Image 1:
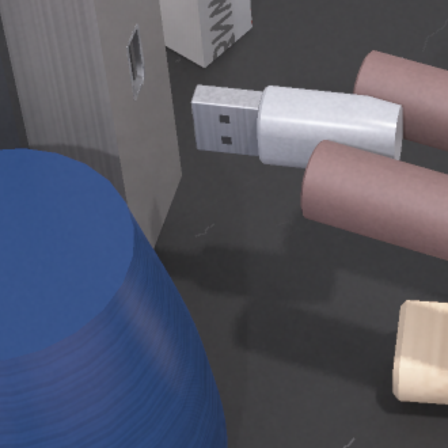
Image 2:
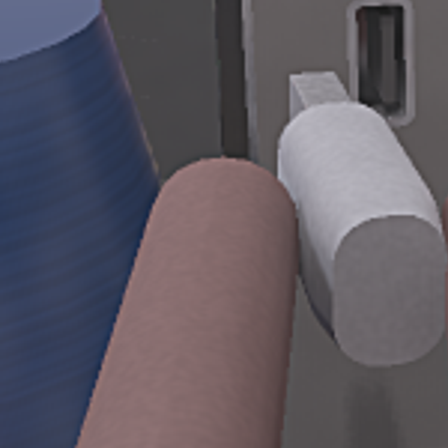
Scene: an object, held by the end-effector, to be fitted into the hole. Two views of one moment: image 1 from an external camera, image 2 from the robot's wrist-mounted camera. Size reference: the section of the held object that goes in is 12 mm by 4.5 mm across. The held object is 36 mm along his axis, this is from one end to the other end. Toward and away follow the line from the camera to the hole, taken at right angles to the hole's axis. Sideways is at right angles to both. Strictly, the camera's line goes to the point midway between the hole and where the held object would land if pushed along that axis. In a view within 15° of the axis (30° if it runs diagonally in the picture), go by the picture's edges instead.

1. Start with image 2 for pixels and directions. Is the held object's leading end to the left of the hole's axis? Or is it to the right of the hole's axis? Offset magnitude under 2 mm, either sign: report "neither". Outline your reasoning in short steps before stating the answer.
Tip at [313, 131], hole at [381, 62]
Gap along the axis ≈ 13.5 mm
Pushed straight in, it lands at [298, 86]
Its miss has a component of 86.1 px left
Scale that way ≈ 9.5 px/mm
Offset = 86.1 / 9.5 = 9.1 mm
Answer: left
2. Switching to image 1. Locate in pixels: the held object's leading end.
[196, 117]
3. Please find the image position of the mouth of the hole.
[136, 62]
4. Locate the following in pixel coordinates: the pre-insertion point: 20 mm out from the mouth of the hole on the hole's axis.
[245, 78]
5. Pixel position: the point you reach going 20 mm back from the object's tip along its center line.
[309, 129]
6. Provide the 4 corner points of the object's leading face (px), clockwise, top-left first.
[196, 83], [202, 132], [196, 150], [190, 101]
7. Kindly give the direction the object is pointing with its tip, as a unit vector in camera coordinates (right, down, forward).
[-0.99, -0.10, 0.10]
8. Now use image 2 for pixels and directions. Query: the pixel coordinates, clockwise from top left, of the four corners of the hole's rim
[355, 6], [403, 3], [406, 117], [359, 121]
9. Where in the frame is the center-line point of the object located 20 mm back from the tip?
[351, 210]
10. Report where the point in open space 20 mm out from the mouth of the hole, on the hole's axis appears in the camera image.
[415, 128]
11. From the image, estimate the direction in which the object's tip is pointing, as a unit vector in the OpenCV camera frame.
[-0.20, -0.21, 0.96]
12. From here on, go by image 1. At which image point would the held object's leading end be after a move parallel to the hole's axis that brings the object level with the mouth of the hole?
[122, 105]
